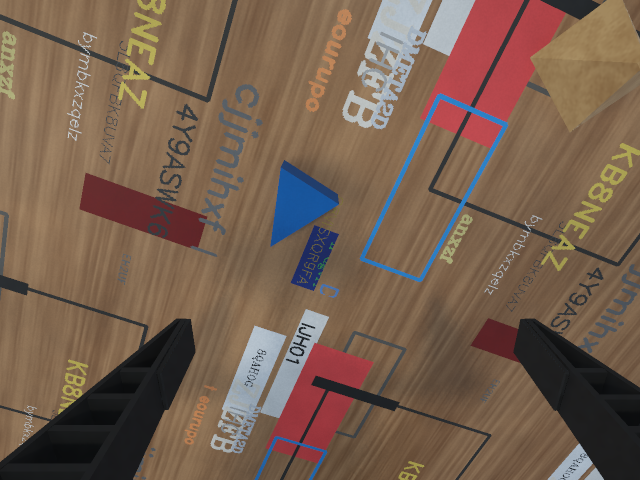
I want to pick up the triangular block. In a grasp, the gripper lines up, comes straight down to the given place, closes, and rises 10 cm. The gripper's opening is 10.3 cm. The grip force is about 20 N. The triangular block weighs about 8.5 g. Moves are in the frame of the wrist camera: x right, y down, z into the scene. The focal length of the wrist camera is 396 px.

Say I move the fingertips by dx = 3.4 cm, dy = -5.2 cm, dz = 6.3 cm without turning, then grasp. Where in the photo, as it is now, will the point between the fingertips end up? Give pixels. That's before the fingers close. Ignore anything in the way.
(414, 194)

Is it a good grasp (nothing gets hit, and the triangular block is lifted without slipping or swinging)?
No.

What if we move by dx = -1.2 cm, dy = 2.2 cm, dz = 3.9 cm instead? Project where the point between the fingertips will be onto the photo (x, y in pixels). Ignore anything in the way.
(318, 365)

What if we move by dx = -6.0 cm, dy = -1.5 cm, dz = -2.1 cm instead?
(136, 299)

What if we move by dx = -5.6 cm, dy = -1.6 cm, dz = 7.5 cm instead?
(231, 269)

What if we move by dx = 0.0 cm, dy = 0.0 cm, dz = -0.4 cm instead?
(355, 339)
